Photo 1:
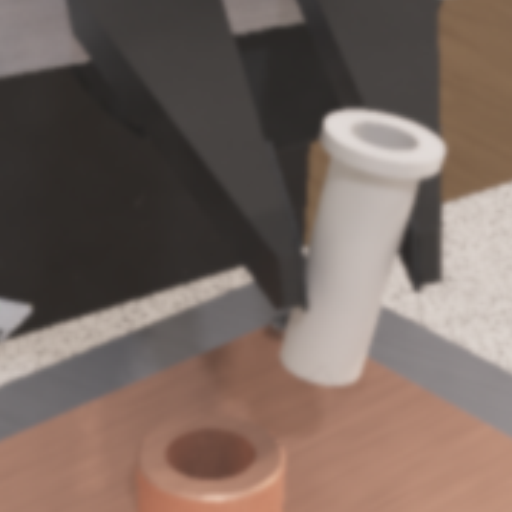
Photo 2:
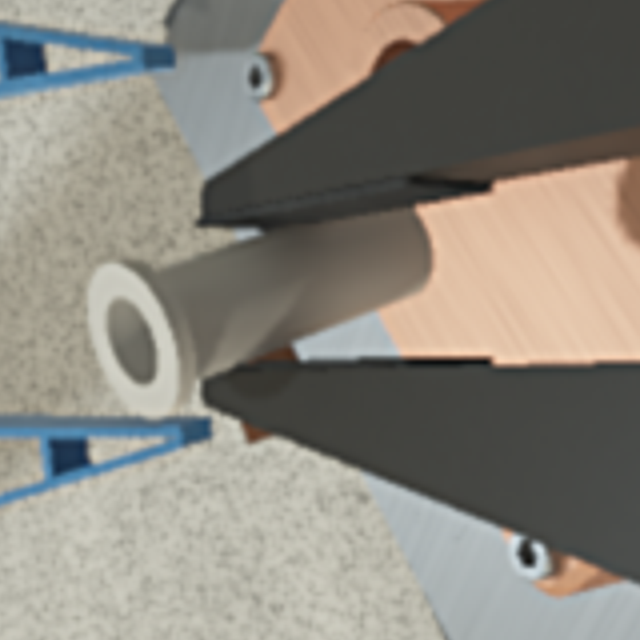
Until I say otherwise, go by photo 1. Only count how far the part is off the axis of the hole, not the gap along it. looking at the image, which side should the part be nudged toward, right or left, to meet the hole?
left
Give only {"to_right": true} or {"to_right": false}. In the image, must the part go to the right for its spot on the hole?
{"to_right": false}
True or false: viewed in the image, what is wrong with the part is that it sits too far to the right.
True
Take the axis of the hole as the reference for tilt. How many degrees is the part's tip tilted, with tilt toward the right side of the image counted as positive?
-11°
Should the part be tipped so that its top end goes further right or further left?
left
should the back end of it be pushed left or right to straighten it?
left
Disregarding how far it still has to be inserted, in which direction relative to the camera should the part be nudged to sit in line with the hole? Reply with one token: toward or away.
toward
